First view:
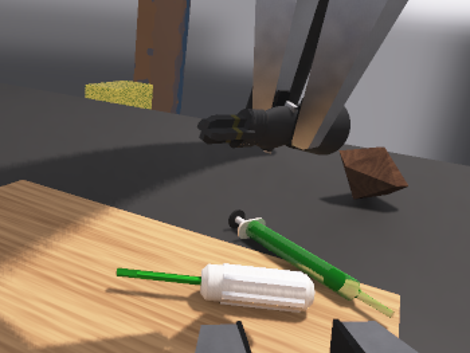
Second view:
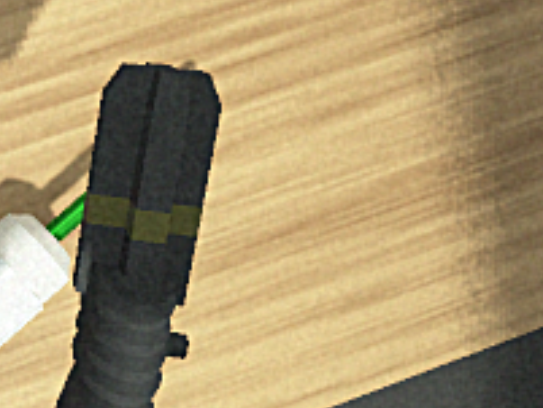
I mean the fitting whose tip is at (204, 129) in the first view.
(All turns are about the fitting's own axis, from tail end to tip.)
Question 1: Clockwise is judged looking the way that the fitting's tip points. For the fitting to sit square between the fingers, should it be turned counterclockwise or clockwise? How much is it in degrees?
Clockwise, 11 deg
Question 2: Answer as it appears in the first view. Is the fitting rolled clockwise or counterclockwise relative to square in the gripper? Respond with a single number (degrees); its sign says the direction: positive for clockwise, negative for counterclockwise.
11
